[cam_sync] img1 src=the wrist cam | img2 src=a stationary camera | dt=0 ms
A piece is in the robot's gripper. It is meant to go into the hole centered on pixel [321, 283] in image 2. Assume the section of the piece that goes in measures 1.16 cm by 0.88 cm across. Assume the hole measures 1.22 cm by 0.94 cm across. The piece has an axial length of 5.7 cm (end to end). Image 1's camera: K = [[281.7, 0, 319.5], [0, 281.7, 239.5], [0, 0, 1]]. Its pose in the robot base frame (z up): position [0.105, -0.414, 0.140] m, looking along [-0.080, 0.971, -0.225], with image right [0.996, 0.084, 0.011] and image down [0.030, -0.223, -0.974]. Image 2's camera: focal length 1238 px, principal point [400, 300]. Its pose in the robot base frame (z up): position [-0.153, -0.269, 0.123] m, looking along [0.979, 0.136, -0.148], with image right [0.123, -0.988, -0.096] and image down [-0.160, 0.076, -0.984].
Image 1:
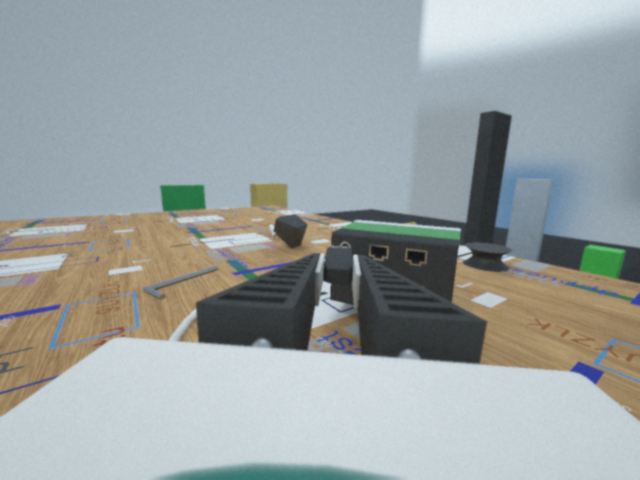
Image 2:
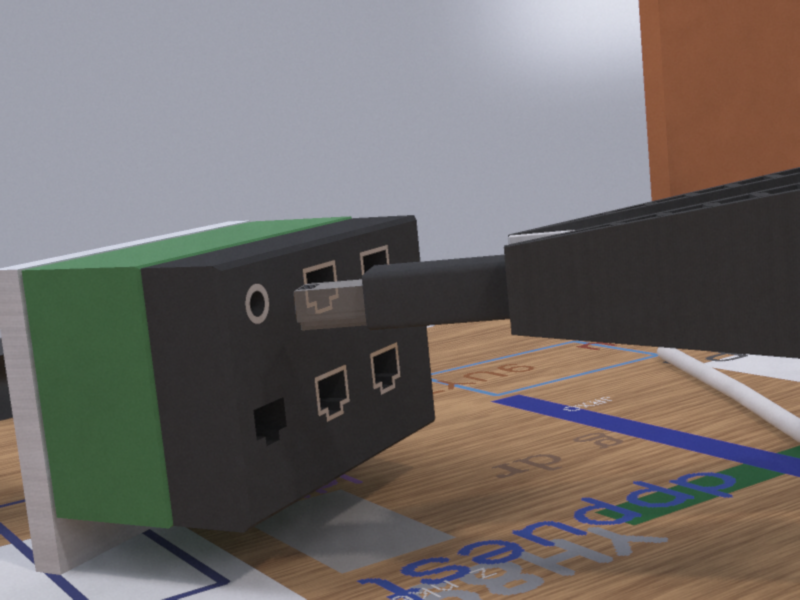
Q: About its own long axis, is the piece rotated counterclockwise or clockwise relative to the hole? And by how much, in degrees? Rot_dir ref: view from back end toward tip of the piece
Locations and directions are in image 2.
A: clockwise, 1°
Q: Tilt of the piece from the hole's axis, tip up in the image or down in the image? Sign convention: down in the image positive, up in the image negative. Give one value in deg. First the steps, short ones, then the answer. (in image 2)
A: Tip at [300, 303]
30 mm back along its center line: [440, 291]
If it were straight, that would be at [425, 301]
The difference has a component of 9.3 px up in the image
At about 4.87 px/mm, that's 9.3 / 4.87 = 1.9 mm
Its back end leans asin(1.9 / 30) = 4° that way, so its tip points down in the image
=> +4
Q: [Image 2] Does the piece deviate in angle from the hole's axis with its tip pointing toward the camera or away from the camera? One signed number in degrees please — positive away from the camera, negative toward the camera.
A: -21
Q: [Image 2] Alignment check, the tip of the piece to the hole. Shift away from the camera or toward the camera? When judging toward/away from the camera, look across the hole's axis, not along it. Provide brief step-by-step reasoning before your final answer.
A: Image 2: tip at [300, 303], hole at [321, 283]
Image 1: tip at [339, 250], hole at [378, 251]
Let g be the gap along the axis, d the offset away from image 2's camera, and s the offset downward in image 2
s ≈ 4.2 mm
In image 2 it looks -4.5 mm out along the axis: 0.84 g + 0.54 d = -4.5
In image 1 it looks -20.0 mm across the axis (down is positive): 0.84 d + 0.54 s = -20.0
Solving: g = 11.7 mm, d = -26.5 mm
=> away
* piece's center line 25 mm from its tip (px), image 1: [338, 259]
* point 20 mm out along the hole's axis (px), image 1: [371, 258]
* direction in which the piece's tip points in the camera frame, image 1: [0.08, -0.22, 0.97]
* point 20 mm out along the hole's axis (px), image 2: [395, 282]
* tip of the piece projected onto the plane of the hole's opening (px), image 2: [256, 303]
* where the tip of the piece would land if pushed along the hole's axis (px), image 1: [344, 246]
